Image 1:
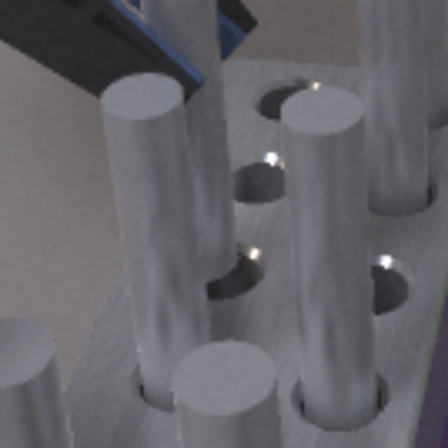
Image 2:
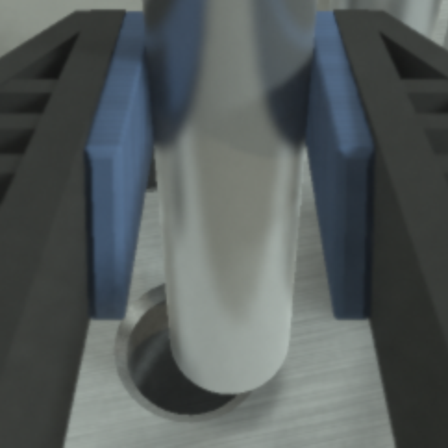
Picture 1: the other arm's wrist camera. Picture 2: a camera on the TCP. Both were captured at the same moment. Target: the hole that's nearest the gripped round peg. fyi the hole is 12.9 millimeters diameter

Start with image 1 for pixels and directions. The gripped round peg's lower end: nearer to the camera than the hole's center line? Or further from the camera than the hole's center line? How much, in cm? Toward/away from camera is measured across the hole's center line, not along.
0.3 cm nearer
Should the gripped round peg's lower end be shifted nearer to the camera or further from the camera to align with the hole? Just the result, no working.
Further
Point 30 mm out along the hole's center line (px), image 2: x=190, y=196
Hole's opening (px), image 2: x=190, y=348
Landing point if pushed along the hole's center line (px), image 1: x=206, y=282
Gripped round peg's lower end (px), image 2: x=229, y=336
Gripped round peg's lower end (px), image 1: x=204, y=259
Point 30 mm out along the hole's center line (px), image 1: x=206, y=128
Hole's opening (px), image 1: x=222, y=269
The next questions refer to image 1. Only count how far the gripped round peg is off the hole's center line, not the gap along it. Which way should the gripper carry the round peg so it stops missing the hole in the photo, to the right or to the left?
It should carry it to the right.
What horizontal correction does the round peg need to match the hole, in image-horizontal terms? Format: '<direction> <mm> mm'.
right 3 mm
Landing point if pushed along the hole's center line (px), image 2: x=228, y=357
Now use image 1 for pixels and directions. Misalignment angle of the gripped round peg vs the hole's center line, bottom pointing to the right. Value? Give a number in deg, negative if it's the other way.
-1
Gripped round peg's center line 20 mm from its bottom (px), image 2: x=229, y=236
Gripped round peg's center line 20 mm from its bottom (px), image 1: x=194, y=163
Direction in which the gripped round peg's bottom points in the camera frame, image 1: [0.03, 0.88, 0.48]
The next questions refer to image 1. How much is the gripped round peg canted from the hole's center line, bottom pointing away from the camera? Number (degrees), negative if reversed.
-1
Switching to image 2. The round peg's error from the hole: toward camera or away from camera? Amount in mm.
Toward camera, 1 mm.
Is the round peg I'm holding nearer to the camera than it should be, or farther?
It's nearer than it should be.
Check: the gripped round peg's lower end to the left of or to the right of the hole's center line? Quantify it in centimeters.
0.4 cm right
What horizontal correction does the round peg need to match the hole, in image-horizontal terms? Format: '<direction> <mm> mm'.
left 4 mm
